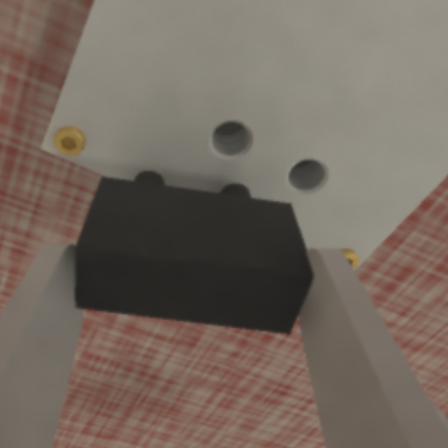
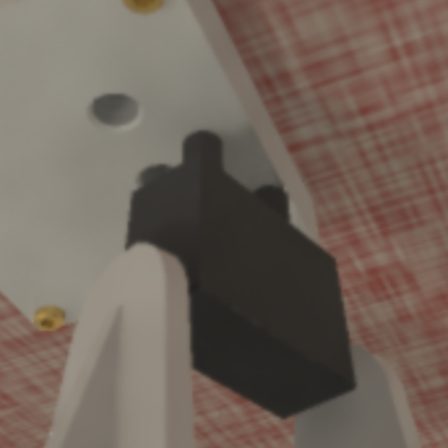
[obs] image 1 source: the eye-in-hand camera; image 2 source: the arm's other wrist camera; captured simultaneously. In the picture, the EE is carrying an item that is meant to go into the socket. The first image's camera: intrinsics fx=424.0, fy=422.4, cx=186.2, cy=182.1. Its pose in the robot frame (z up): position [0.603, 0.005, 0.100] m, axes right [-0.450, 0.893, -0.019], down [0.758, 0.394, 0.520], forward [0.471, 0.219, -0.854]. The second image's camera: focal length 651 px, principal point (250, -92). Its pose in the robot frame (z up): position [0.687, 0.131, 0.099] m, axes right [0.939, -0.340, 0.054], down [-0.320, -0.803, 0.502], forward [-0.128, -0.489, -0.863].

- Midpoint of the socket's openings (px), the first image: (269, 159)
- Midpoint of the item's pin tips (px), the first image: (192, 188)
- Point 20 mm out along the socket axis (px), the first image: (285, 208)
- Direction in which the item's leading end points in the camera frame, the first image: [0.02, -0.52, 0.85]
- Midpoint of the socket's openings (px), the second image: (139, 148)
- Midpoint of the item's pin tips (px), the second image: (236, 169)
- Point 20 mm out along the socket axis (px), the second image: (127, 249)
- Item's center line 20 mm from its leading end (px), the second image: (241, 269)
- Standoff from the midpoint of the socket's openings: 0.6 mm
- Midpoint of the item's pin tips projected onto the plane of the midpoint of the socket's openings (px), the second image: (236, 166)
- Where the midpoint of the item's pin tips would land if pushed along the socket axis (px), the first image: (192, 187)
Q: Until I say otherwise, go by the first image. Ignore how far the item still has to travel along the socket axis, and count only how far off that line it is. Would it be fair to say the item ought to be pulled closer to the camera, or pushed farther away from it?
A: pulled
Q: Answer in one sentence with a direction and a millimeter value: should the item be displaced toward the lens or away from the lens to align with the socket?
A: It should be displaced 4.9 mm toward the lens.
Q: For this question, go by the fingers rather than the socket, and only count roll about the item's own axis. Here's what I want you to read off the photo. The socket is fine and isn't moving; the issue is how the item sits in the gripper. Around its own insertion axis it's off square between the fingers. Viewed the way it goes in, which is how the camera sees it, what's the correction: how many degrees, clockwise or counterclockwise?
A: 9 degrees counterclockwise
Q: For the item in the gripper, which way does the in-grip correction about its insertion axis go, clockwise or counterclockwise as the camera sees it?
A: counterclockwise
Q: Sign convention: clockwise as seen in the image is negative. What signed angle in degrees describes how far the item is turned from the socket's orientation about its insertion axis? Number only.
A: 18
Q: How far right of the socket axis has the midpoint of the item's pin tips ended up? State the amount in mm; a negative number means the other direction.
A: -19.0
